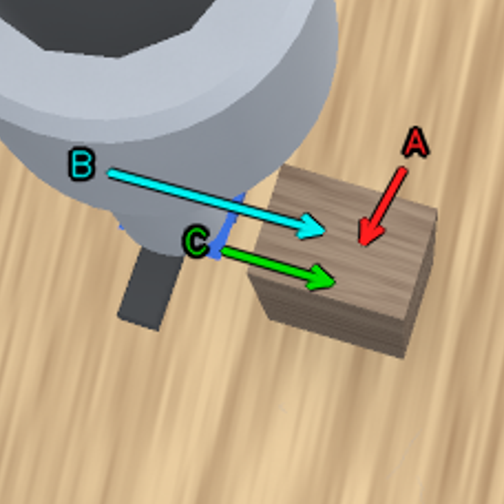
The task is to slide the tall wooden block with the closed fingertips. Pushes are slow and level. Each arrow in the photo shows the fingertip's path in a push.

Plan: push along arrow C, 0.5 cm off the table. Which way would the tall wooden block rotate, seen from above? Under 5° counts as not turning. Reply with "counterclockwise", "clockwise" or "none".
none
